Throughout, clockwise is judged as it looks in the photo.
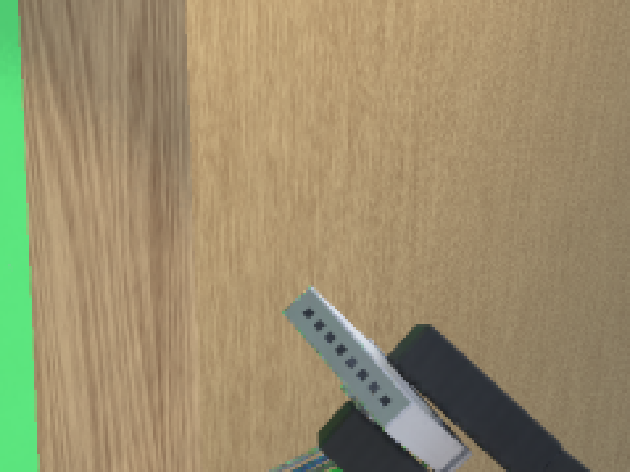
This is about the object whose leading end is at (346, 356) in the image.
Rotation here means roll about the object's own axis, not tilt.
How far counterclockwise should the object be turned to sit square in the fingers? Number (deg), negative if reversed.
6
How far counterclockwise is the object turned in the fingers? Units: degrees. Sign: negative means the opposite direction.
-6
